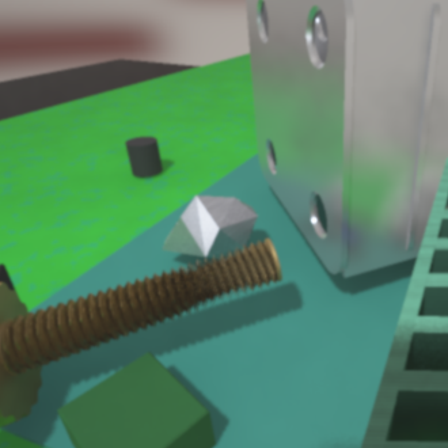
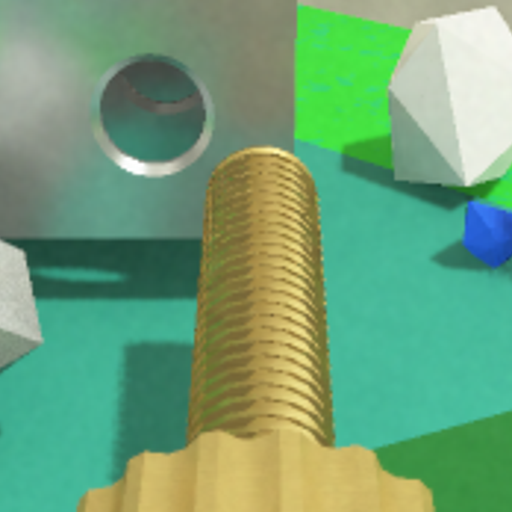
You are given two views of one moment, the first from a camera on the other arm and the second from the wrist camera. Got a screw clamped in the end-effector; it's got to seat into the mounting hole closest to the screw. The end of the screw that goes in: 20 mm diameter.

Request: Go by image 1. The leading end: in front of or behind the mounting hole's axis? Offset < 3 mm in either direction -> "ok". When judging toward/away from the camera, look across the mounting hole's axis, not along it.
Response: In front

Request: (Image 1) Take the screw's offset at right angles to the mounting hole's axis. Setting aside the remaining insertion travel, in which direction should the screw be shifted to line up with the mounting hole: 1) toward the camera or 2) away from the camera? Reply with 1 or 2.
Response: 2

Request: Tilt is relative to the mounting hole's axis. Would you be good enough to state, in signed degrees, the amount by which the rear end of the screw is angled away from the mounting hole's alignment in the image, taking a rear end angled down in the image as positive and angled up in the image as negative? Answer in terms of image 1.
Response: +5°

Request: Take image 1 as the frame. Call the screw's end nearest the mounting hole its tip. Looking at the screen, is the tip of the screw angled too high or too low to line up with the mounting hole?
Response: Too high

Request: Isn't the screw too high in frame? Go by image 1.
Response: No

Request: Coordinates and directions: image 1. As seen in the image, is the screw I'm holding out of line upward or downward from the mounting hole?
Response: downward

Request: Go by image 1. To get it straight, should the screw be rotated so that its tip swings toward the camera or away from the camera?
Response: Away from the camera

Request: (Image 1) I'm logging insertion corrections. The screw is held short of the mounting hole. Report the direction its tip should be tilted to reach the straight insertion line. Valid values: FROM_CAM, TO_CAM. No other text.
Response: FROM_CAM
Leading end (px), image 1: (275, 259)
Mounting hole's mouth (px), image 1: (318, 214)
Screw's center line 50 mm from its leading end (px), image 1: (150, 301)
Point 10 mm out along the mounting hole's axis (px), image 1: (298, 218)
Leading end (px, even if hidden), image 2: (261, 195)
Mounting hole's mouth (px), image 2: (151, 116)
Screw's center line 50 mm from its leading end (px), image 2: (260, 363)
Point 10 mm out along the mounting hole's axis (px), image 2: (148, 134)
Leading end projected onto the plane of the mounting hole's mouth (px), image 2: (261, 139)
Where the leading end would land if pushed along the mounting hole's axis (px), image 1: (335, 244)
